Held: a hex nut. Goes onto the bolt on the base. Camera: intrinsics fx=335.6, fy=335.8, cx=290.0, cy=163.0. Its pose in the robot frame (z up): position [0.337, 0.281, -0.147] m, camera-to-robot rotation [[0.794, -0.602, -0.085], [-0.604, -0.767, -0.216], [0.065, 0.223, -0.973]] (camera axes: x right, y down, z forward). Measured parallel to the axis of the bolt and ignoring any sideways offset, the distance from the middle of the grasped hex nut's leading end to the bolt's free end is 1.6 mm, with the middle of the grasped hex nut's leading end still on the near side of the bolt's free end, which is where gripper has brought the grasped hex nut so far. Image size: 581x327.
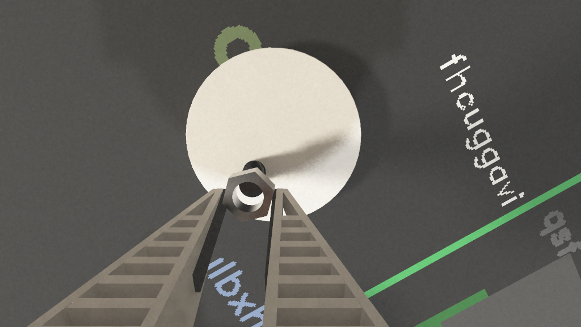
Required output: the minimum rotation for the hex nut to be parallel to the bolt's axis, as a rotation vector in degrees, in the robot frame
[5, 1, 0]

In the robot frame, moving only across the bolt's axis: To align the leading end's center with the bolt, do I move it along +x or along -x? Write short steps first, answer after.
Move right ≈ 0.0 mm, along [0.67, -0.74, 0.00]
Move to the far side ≈ -1.3 mm, along [-0.74, -0.67, 0.00]
x: 0.0 × 0.67 + -1.3 × -0.74 = 1.0 mm
Final answer: +x

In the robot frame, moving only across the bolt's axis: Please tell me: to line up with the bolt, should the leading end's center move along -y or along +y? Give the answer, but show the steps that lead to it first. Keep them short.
Move right ≈ 0.0 mm, along [0.67, -0.74, 0.00]
Move to the far side ≈ -1.3 mm, along [-0.74, -0.67, 0.00]
y: 0.0 × -0.74 + -1.3 × -0.67 = 0.9 mm
Final answer: +y

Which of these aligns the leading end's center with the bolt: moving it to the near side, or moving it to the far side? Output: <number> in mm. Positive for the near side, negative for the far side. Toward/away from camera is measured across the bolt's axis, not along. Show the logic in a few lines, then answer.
Leading end at (250, 191), bolt at (252, 185)
Gap along the axis ≈ 1.6 mm
Pushed straight on, it lands at (251, 189)
Its miss has a component of 4.1 px to the far side
Scale that way ≈ 3.23 px/mm
Offset = 4.1 / 3.23 = 1.3 mm
Final answer: 1.3

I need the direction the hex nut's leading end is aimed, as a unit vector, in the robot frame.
[0.02, -0.08, -1.00]

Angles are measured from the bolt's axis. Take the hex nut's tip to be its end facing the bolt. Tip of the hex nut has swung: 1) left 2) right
2
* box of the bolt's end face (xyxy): [239, 172, 264, 197]
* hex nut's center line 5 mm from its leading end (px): (248, 195)
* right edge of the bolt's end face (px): (264, 187)
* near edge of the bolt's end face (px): (254, 172)
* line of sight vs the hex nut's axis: 16 degrees
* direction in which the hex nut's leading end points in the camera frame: [0.00, -0.17, 0.99]
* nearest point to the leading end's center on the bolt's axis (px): (251, 186)
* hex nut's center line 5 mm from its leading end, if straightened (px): (250, 196)
